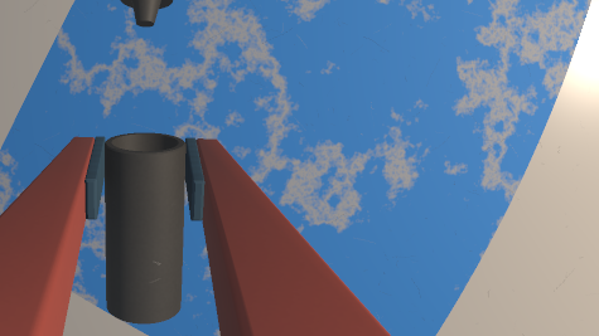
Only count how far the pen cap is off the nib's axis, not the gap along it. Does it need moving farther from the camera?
Yes.
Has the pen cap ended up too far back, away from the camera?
No
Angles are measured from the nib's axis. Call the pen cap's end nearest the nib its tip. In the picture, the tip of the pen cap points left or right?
left
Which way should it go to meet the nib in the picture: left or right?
Left
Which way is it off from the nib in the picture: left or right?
Right
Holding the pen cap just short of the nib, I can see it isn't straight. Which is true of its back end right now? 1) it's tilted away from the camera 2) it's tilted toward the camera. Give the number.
1
